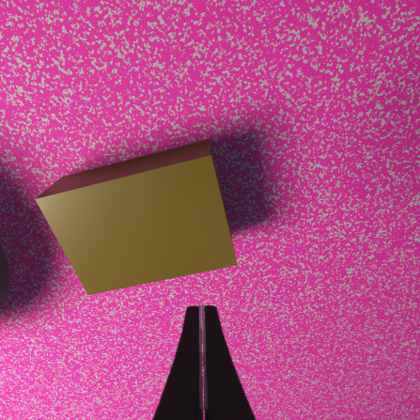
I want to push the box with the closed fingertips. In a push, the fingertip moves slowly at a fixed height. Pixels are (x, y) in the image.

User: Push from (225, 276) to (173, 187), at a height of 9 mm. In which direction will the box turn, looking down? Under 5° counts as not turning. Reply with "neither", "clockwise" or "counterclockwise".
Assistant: counterclockwise
